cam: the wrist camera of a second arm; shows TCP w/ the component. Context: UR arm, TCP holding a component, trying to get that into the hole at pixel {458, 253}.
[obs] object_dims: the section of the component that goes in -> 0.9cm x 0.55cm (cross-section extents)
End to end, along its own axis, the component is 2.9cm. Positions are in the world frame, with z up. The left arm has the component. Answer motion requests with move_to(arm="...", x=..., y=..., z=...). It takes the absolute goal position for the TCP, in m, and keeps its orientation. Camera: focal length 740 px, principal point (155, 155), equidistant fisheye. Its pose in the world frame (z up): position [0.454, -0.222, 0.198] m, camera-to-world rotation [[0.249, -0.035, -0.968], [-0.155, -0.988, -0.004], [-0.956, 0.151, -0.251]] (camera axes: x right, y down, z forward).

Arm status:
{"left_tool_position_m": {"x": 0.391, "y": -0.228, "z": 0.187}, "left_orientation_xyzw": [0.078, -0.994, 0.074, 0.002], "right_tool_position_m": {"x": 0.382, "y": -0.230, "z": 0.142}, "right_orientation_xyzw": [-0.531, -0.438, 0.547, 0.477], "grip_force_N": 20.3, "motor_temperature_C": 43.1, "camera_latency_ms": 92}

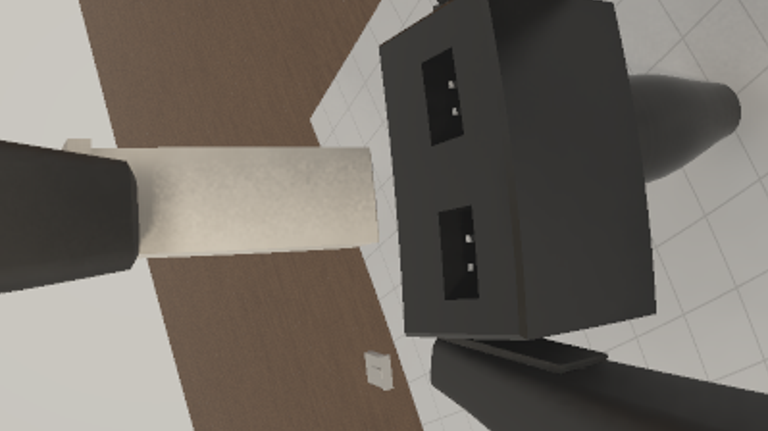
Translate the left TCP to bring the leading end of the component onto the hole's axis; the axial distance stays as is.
move_to(arm="left", x=0.392, y=-0.234, z=0.188)
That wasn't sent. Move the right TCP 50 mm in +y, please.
move_to(arm="right", x=0.382, y=-0.180, z=0.142)
